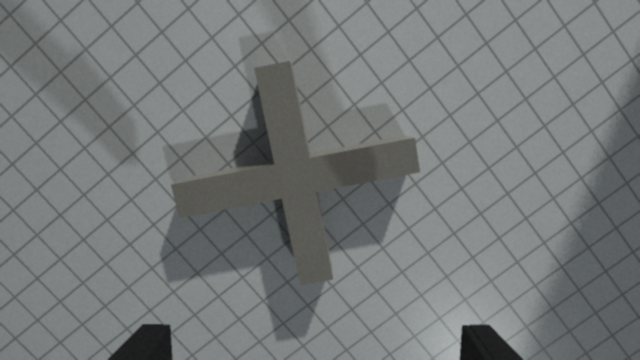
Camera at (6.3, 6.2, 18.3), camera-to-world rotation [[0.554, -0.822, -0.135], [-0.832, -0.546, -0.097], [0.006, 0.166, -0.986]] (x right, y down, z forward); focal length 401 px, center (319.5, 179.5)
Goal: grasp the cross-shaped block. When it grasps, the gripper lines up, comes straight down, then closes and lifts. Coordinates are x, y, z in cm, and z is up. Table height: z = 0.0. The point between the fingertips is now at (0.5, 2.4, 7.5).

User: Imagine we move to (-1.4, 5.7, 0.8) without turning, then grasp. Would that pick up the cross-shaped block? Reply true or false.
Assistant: false

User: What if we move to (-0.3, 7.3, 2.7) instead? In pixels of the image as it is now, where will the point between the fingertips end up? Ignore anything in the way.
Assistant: (204, 235)

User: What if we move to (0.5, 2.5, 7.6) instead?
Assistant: (313, 353)

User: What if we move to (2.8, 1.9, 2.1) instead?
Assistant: (358, 239)

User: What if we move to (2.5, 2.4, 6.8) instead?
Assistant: (352, 288)

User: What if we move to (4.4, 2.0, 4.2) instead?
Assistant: (385, 223)

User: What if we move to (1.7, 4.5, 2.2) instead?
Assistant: (291, 228)
